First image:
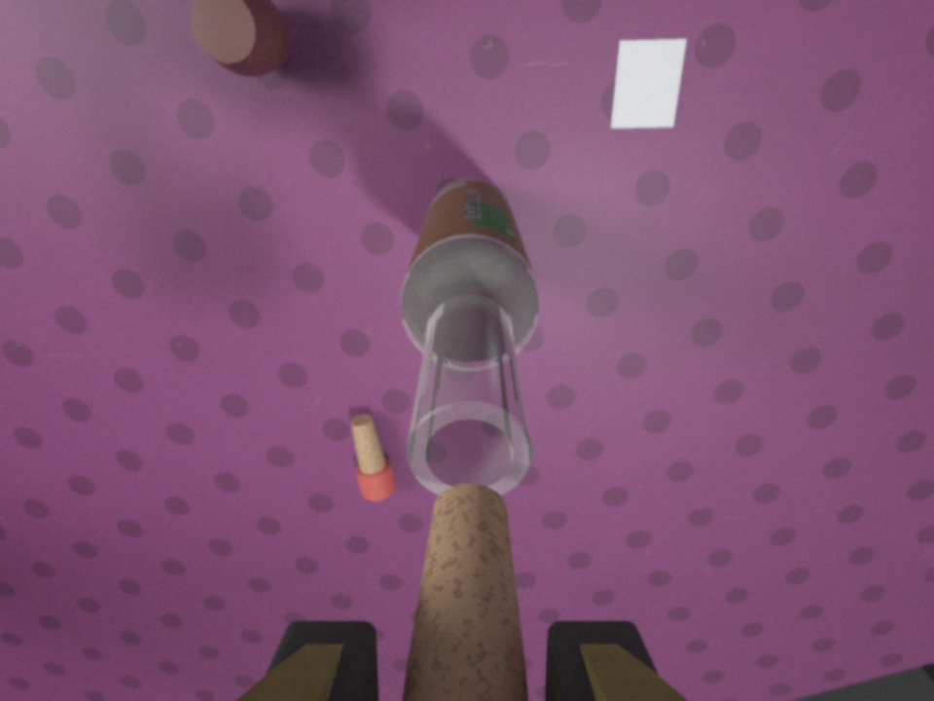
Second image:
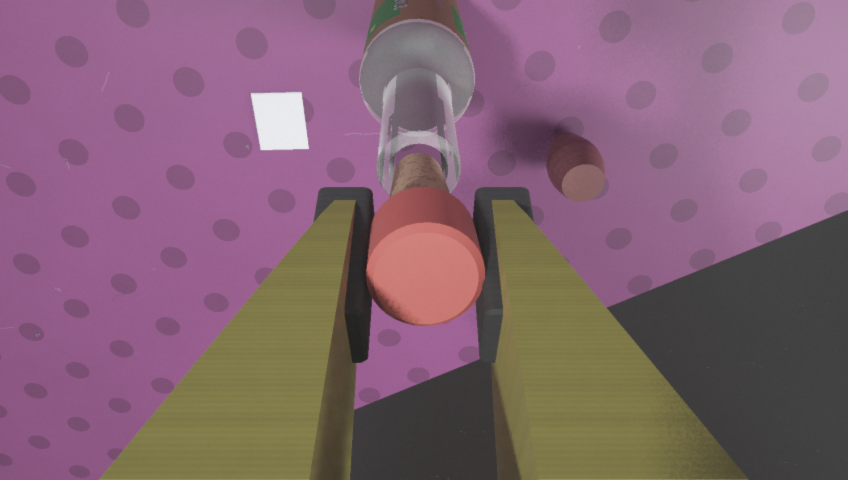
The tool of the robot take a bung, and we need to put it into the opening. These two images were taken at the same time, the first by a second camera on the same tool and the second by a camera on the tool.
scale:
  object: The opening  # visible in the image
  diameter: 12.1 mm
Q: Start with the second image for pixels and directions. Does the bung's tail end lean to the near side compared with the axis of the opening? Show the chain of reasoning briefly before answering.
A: If it were straight, the bung would be seen about 27° from end-on
It's seen about 20° from end-on
Its tail end leans 27 - 20 = 7° to the near side, so its leading end points to the far side
Final answer: Yes

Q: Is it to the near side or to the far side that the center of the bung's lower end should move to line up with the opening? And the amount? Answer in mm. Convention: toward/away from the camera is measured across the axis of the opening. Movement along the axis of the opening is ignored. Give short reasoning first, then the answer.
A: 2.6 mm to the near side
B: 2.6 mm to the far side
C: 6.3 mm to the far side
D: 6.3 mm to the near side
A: The second image: leading end at (418, 175), opening at (418, 170)
The first image: leading end at (470, 508), opening at (469, 455)
Let g be the gap along the axis, d the offset away from the second image's camera, and s the offset to the right in the second image
s ≈ -0.1 mm
In the second image it looks 1.0 mm out along the axis: 0.45 g + 0.89 d = 1.0
In the first image it looks 6.6 mm out along the axis: 0.62 g - 0.79 d = 6.6
Solving: g = 7.3 mm, d = -2.6 mm
Final answer: B

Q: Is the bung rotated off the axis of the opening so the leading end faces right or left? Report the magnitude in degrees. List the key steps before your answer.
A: Leading end at (418, 175)
30 mm back along its center line: (423, 246)
If it were straight, that would be at (419, 267)
The difference has a component of 4.3 px right
At about 6.69 px/mm, that's 4.3 / 6.69 = 0.6 mm
Its tail end leans asin(0.6 / 30) = 1° that way, so its leading end points left
Final answer: Left, 1°
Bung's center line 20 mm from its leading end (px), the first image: (465, 678)
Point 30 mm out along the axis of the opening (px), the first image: (468, 675)
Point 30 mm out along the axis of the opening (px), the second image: (420, 254)
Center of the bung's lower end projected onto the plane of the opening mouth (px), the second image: (417, 159)
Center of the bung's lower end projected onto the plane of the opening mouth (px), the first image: (470, 471)
